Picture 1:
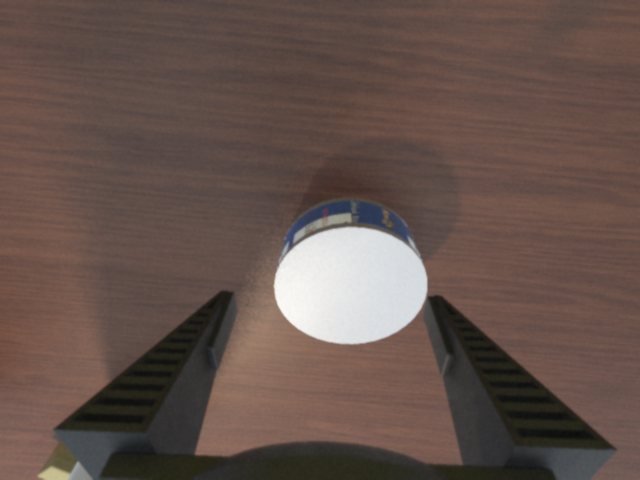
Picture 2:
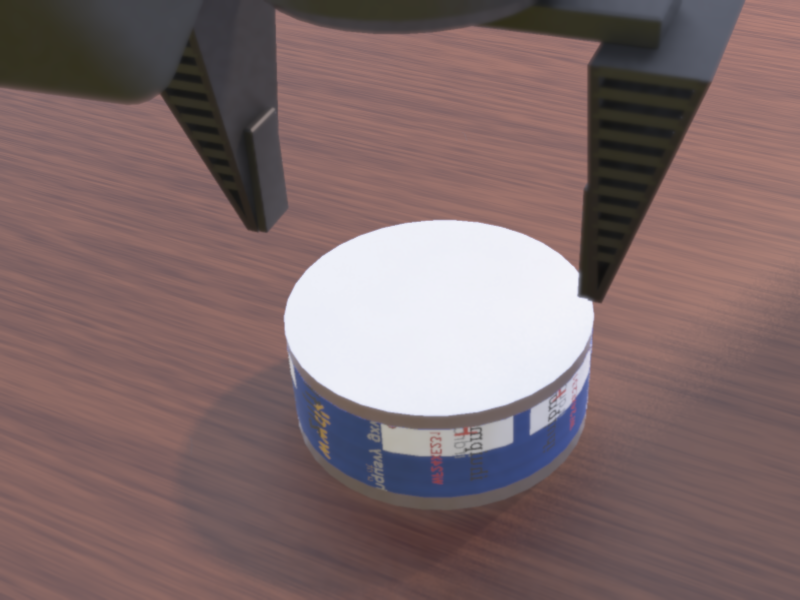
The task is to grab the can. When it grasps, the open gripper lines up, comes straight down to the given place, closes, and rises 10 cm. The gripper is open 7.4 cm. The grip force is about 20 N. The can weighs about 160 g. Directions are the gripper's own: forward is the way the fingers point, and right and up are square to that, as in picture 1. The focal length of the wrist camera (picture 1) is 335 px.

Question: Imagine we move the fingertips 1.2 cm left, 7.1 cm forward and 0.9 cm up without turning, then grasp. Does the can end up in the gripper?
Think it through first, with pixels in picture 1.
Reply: Open fingertips: [244, 200] and [376, 202]
Their height above the table: 0.9 cm
Way in: a finger hits the can at [382, 232].
Answer: No

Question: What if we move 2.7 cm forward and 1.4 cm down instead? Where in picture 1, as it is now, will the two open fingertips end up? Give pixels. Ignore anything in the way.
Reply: [253, 283] and [407, 286]

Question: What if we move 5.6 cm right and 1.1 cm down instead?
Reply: [375, 324] and [560, 328]

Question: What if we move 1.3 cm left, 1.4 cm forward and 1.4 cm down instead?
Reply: [218, 303] and [382, 306]

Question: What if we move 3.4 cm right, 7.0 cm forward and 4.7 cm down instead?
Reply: [325, 281] and [441, 284]

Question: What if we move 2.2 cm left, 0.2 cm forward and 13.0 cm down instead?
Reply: [230, 456] and [351, 461]

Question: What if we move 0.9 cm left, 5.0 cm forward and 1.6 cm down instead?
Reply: [247, 260] and [382, 262]

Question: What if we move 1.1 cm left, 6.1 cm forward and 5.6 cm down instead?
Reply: [254, 300] and [370, 302]
